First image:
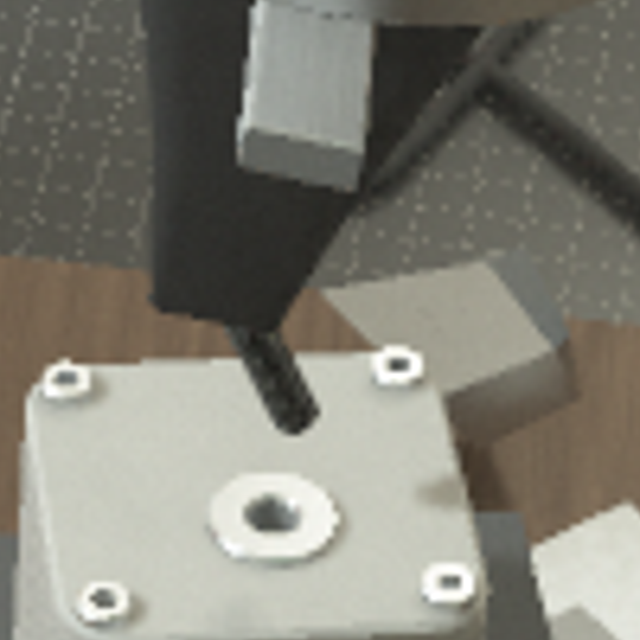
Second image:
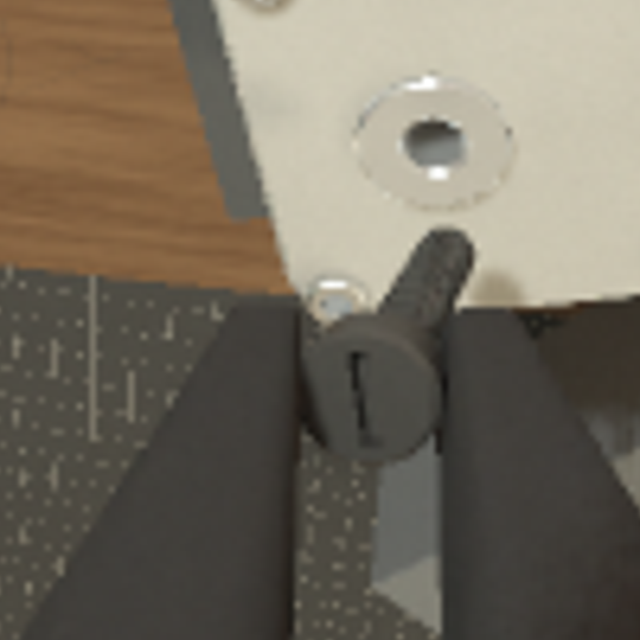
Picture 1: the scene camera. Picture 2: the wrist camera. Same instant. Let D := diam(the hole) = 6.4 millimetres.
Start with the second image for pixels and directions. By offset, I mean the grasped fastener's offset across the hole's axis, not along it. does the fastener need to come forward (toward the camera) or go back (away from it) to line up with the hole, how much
forward, 1.9 mm

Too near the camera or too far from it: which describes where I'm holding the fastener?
Too far from it.

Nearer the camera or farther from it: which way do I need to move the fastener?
Nearer the camera.

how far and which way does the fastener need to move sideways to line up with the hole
1.7 mm left

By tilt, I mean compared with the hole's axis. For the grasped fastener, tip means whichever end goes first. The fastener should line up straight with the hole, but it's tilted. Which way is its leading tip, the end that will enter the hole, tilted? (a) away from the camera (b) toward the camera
a

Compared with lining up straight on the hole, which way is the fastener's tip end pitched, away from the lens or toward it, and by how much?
Away from the lens, 22°

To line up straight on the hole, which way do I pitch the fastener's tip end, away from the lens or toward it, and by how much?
Toward the lens, 22°

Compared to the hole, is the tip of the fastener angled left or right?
Right.

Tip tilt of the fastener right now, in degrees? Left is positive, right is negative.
-9°
